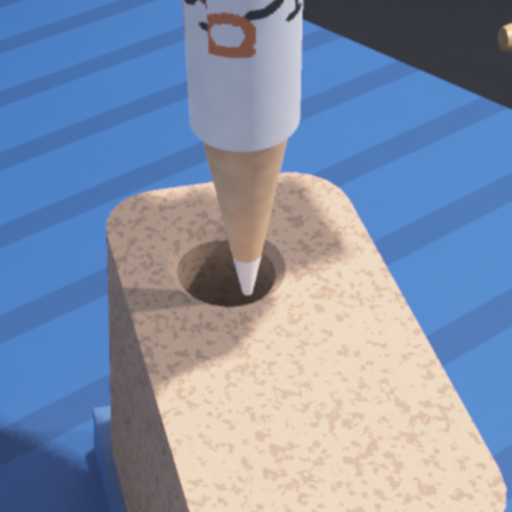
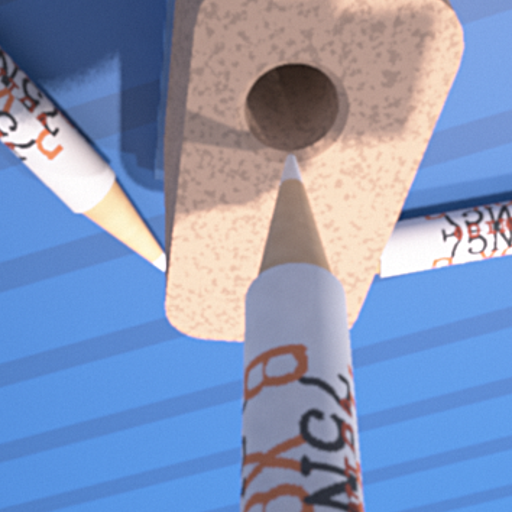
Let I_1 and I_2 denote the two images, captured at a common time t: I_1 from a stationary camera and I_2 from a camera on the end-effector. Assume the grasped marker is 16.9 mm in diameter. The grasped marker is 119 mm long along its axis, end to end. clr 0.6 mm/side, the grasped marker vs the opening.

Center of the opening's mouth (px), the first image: [226, 266]
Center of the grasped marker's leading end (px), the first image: [247, 291]
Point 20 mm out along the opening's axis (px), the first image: [232, 180]
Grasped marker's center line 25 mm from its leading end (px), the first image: [245, 184]
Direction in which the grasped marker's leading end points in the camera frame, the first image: [0.12, 0.71, 0.69]
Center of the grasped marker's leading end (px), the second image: [290, 158]
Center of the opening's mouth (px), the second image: [292, 114]
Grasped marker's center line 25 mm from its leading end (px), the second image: [293, 244]
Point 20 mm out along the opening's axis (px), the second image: [304, 181]
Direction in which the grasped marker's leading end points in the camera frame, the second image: [-0.01, -0.82, 0.57]
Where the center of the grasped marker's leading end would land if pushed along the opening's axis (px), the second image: [290, 154]
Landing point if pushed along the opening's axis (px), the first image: [247, 296]
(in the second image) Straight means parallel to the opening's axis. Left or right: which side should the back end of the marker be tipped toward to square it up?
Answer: Right
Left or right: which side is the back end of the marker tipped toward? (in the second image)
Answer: Left
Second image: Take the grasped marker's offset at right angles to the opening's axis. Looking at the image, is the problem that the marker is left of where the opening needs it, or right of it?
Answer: It's left of it.
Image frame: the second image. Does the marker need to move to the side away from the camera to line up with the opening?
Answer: No
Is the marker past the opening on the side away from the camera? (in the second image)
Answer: Yes
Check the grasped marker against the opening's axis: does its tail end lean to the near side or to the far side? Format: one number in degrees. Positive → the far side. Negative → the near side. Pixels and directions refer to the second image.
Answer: -1
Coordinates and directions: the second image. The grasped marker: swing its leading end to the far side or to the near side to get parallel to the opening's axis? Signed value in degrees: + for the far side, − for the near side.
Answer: -1
